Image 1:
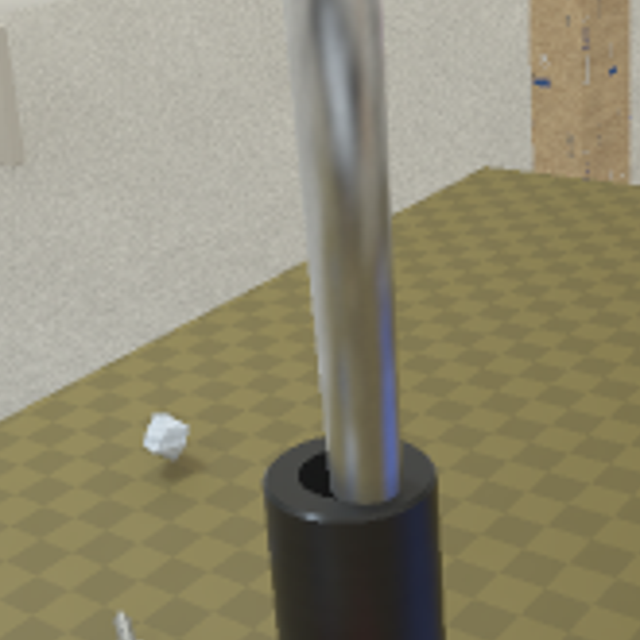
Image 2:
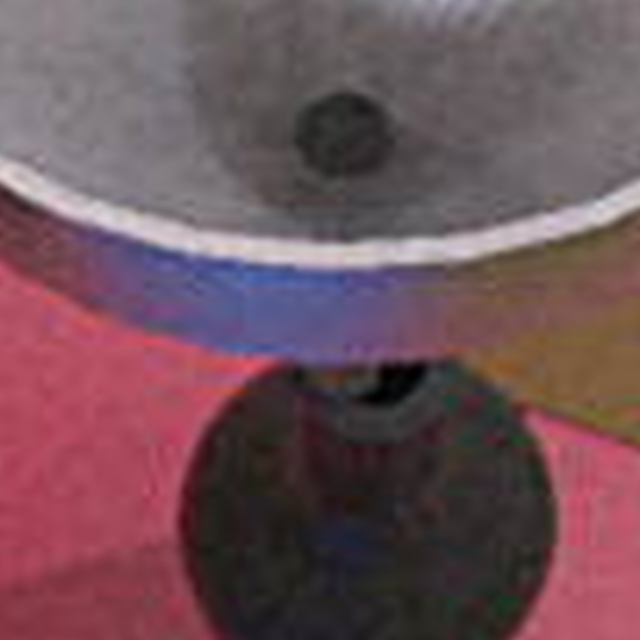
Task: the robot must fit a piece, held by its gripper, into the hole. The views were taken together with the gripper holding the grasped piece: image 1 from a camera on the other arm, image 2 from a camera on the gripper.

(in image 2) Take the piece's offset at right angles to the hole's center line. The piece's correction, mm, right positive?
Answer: 3 mm
